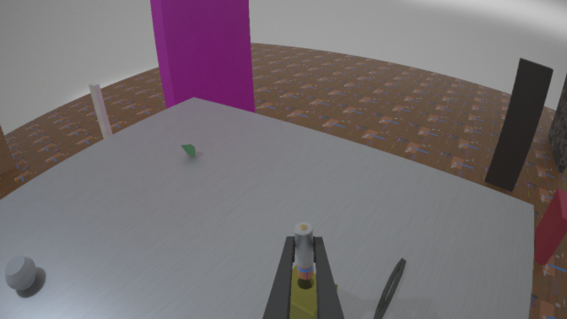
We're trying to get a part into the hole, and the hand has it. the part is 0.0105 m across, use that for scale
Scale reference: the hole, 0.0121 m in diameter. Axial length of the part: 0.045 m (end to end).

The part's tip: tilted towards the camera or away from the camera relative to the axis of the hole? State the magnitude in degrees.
2 deg away

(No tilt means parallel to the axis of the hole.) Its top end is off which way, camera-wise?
Toward the camera.

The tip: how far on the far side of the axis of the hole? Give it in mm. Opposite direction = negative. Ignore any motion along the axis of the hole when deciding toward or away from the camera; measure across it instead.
-3

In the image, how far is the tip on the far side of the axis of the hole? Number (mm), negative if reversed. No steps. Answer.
-3

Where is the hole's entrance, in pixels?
[305, 282]

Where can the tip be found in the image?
[305, 273]

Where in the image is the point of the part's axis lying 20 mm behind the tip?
[304, 254]

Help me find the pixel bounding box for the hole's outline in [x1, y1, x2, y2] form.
[297, 275, 314, 289]

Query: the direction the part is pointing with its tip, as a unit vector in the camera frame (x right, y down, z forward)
[0.04, 0.80, 0.60]

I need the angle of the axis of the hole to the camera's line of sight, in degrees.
36

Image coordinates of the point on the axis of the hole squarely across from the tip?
[305, 270]

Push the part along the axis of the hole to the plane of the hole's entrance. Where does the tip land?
[305, 285]

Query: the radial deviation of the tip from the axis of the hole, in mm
3
